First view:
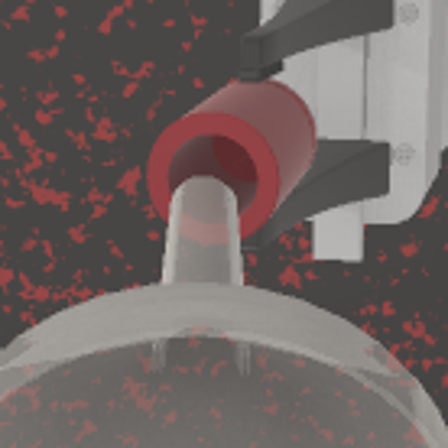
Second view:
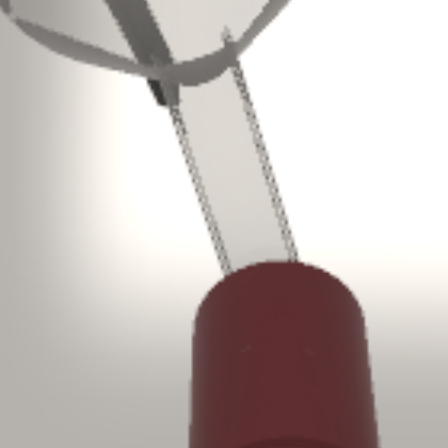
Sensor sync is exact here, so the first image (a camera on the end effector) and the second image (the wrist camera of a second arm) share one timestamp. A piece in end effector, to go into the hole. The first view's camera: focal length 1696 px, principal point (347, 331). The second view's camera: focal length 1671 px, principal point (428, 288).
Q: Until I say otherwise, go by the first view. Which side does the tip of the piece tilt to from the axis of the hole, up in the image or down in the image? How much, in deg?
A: 11.9 degrees up
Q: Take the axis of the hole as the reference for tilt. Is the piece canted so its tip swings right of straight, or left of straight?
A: Left
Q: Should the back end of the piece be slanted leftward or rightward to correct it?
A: It should be slanted leftward.
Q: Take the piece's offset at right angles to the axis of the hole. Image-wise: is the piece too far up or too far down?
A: Too far down
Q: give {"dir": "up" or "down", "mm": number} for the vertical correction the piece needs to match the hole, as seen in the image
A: {"dir": "up", "mm": 1.8}
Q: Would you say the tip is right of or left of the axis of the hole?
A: right
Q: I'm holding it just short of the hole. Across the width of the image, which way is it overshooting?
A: To the right.
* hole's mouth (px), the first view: (212, 179)
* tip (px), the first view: (204, 206)
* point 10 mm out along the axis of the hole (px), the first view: (199, 192)
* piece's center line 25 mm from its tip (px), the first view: (202, 280)
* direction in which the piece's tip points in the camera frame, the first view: [-0.07, -0.47, 0.88]
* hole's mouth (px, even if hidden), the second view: (279, 331)
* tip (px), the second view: (263, 274)
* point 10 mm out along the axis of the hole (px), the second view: (277, 288)
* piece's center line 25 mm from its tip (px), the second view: (225, 153)
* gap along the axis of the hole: 11.6 mm
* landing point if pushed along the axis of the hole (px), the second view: (265, 324)
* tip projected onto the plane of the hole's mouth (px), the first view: (219, 191)
